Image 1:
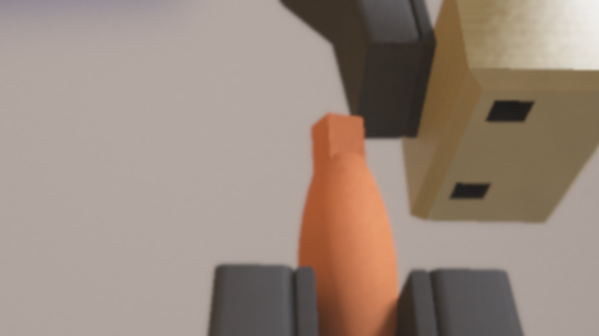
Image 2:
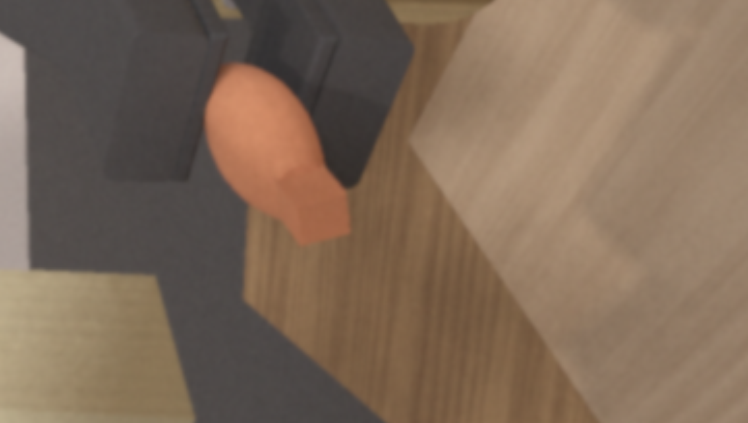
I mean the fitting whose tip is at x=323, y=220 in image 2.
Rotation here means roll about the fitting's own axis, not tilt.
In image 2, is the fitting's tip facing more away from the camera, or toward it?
toward
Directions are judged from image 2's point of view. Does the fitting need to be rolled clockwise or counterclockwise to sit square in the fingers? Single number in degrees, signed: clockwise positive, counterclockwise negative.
20
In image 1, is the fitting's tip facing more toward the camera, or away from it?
away
